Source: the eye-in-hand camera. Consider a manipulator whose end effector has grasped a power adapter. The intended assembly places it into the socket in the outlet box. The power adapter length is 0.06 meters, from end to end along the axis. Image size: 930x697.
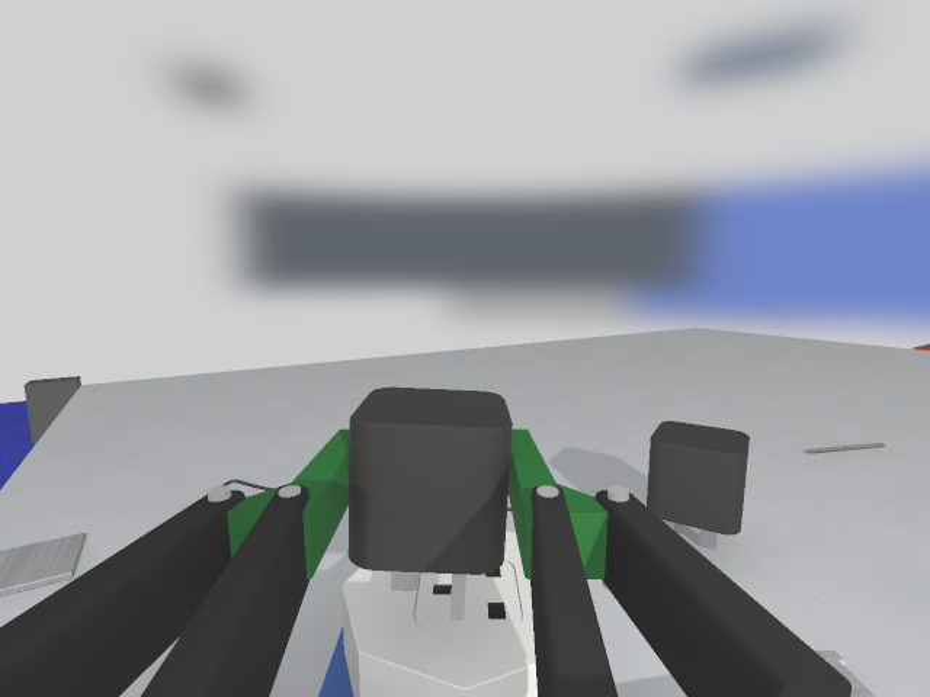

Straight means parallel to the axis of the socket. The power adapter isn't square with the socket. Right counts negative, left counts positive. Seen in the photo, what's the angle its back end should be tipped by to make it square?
3°
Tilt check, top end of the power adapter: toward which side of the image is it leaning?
Right
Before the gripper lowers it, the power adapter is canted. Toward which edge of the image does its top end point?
Right
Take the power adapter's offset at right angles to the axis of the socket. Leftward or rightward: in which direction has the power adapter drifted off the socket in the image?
Leftward
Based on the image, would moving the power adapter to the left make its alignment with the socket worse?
Yes
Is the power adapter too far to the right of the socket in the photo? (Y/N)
N
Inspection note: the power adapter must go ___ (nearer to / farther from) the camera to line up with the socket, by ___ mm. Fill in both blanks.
Farther from, 16 mm
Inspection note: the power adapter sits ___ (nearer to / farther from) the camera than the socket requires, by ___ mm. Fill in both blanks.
Nearer to, 16 mm
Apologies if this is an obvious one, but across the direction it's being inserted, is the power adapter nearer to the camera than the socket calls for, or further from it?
nearer
